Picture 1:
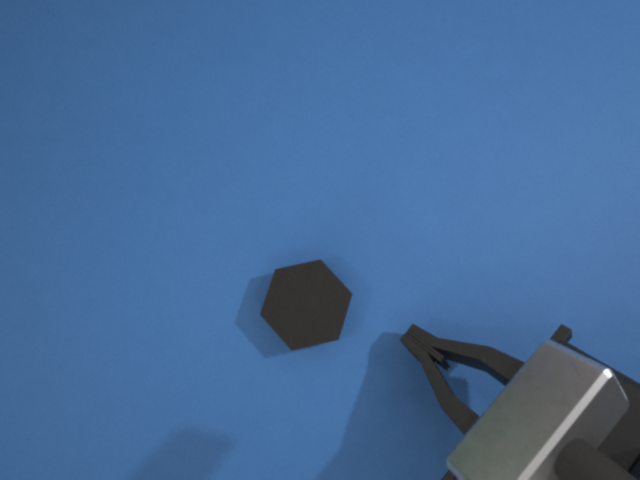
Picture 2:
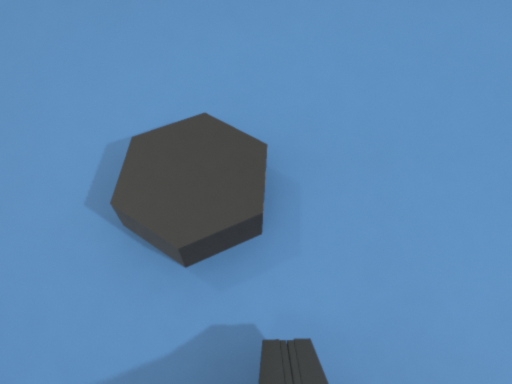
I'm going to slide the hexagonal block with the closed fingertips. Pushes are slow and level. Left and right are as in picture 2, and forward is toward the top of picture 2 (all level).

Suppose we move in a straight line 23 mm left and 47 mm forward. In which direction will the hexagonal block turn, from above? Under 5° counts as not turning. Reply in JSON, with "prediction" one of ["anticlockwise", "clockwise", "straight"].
{"prediction": "straight"}
